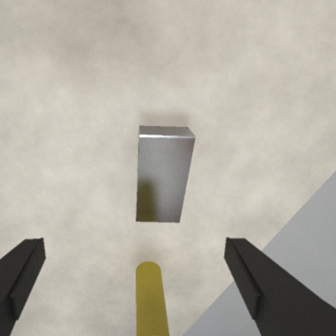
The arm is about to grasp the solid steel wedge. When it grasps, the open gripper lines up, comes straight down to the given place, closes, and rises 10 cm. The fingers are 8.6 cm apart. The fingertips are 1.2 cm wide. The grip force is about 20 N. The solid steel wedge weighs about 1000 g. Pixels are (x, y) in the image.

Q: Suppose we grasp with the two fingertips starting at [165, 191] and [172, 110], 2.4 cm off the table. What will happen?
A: It slips out of the fingers as they lift.
